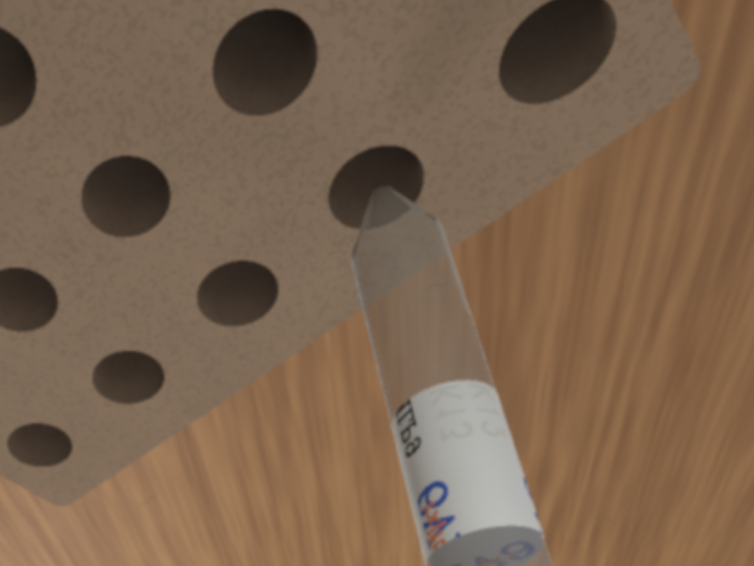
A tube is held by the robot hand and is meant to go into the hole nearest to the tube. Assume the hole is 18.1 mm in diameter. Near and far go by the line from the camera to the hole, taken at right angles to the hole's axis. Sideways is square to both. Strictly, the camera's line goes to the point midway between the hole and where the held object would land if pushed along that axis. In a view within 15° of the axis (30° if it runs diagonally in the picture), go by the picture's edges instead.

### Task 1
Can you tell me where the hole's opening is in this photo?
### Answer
(375, 189)
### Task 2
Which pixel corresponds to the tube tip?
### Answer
(381, 195)
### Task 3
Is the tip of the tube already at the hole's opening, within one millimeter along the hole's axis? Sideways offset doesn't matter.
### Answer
no
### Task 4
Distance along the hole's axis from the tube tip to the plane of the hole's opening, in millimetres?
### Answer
8.3 mm
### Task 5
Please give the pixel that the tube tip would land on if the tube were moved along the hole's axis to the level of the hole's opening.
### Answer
(375, 169)
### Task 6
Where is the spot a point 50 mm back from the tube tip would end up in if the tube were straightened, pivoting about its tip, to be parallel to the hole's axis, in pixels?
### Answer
(429, 386)
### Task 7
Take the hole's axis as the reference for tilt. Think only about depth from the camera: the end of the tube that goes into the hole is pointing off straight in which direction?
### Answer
Toward the camera
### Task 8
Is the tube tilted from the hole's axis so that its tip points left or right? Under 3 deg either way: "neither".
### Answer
neither
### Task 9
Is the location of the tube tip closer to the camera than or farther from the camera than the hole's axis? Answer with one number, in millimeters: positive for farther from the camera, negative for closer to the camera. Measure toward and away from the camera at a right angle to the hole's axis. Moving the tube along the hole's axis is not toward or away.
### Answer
-4.3
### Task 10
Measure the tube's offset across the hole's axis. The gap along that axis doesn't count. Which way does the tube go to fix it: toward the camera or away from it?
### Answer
Away from the camera, 4.3 mm.
